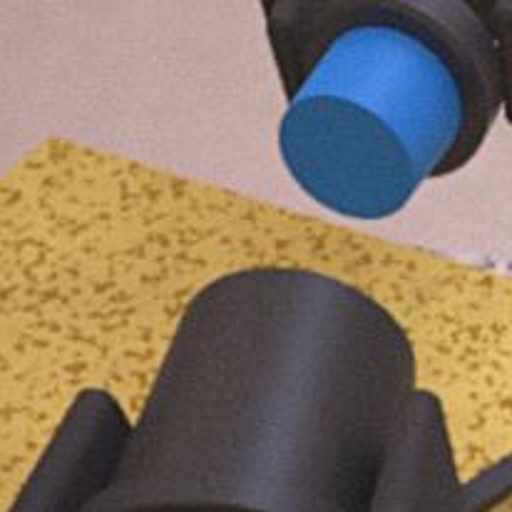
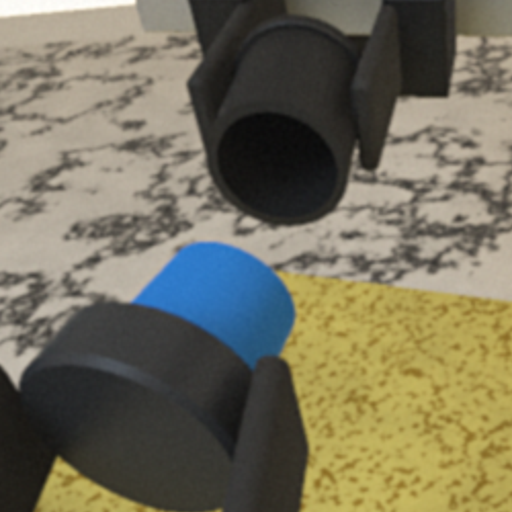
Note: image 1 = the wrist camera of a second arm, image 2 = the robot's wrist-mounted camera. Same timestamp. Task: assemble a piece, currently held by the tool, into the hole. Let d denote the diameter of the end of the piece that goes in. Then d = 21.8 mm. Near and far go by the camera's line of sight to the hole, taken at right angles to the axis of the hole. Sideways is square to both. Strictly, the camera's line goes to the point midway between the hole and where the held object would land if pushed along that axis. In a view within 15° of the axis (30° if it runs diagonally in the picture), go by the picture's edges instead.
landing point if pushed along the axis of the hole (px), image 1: (290, 344)
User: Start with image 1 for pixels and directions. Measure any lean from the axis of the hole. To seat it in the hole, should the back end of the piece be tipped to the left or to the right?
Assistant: left
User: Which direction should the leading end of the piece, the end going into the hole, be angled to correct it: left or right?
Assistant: right
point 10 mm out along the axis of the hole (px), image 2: (268, 197)
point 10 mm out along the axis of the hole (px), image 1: (316, 304)
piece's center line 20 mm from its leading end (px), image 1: (394, 93)
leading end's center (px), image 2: (233, 296)
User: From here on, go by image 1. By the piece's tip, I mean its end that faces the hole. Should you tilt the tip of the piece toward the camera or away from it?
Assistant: toward
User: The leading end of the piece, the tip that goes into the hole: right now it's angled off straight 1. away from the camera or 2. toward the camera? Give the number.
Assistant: 1
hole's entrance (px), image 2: (277, 167)
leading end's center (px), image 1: (346, 160)
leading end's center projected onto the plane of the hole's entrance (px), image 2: (278, 157)
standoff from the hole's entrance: 39.8 mm
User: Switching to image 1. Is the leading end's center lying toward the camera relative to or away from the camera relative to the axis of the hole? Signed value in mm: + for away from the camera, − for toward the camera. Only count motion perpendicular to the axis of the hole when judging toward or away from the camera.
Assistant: -1.7
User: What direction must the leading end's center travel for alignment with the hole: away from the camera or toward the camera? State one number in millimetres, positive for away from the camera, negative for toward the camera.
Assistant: +1.7
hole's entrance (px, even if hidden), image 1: (300, 358)
